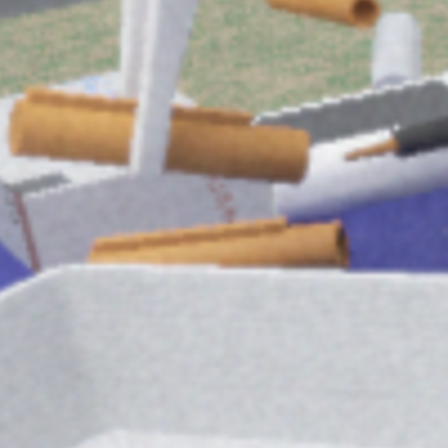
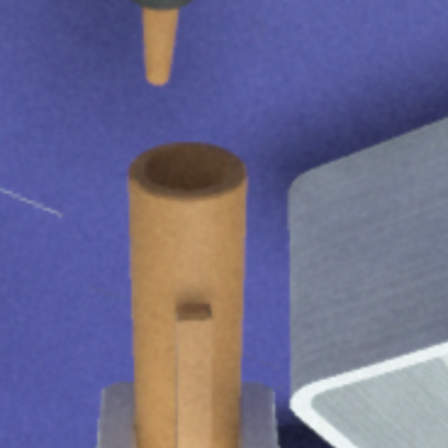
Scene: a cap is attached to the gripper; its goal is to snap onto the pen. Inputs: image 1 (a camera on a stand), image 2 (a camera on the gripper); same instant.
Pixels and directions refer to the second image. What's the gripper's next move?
Swing the cap's rear end 3° left and 21° to the far side, pivoting on its leading end. Shift the cap 3.2 mm left and 2.8 mm to the far side. Then guide it straight on.
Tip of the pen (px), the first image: [343, 157]
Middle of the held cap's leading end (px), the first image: [301, 158]
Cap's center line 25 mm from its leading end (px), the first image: [178, 144]
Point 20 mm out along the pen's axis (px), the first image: [247, 181]
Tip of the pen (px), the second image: [157, 76]
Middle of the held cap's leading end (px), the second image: [187, 168]
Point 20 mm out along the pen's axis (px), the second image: [151, 214]
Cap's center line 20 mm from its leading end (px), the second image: [187, 339]
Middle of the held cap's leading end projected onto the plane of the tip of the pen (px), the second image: [192, 101]
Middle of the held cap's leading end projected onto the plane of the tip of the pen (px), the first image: [345, 147]
